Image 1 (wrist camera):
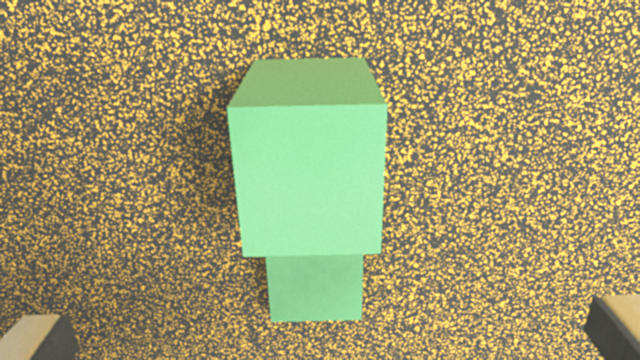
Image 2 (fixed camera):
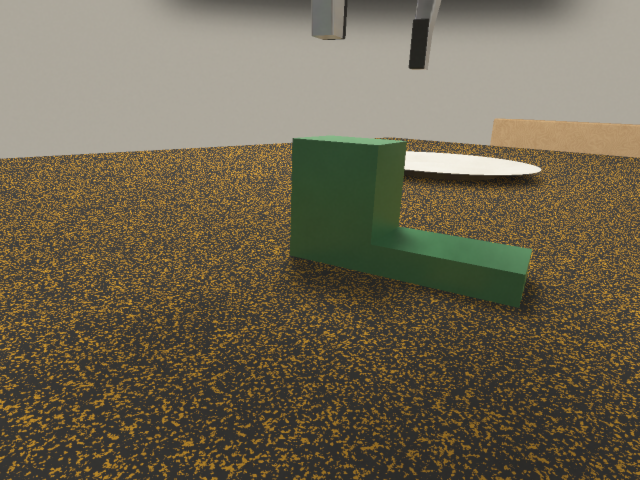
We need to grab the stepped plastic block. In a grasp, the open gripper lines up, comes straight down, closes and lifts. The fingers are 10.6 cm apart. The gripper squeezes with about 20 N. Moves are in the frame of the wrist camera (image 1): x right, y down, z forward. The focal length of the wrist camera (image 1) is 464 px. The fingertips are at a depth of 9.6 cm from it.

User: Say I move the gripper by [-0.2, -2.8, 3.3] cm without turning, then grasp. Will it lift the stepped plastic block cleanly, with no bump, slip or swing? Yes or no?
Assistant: Yes

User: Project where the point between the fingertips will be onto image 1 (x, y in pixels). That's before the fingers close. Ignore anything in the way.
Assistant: [321, 185]

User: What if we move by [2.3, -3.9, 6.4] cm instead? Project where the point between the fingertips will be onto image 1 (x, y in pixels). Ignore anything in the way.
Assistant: [393, 151]

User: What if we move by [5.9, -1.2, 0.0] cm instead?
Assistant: [614, 263]

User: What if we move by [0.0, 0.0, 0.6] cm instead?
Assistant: [329, 312]

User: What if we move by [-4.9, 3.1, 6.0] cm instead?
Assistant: [181, 359]

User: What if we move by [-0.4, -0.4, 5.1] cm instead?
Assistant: [314, 260]

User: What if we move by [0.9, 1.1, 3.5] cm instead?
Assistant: [361, 321]
